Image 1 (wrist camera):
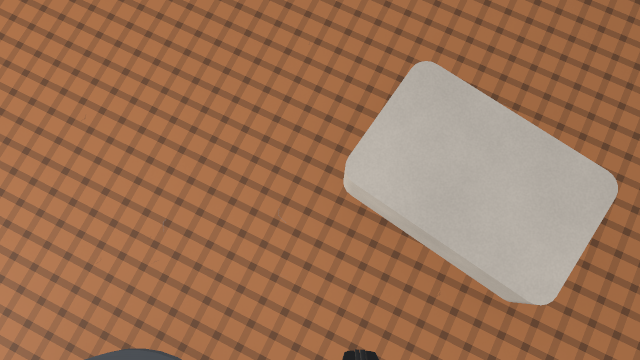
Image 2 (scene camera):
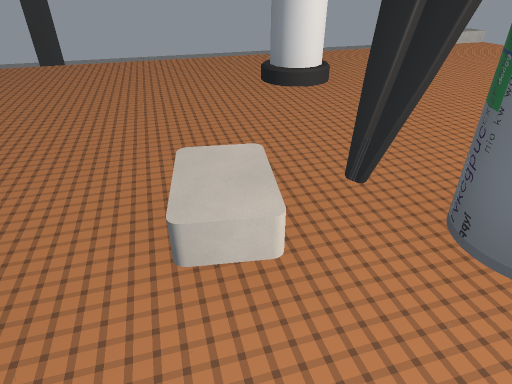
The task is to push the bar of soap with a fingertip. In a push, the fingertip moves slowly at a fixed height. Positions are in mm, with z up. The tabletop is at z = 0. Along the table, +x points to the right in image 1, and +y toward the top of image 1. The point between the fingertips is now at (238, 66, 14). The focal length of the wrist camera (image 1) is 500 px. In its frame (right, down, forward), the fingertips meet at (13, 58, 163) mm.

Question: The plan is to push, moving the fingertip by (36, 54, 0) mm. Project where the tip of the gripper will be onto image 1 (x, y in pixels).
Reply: (461, 195)

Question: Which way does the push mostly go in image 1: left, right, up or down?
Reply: up

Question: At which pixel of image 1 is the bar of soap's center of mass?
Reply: (470, 183)

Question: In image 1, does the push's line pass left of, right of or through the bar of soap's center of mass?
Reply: Through it

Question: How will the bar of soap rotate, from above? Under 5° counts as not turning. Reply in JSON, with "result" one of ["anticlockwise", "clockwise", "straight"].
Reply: {"result": "straight"}

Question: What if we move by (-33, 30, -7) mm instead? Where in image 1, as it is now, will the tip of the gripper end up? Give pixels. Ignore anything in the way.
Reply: (263, 267)

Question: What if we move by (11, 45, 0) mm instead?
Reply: (390, 221)
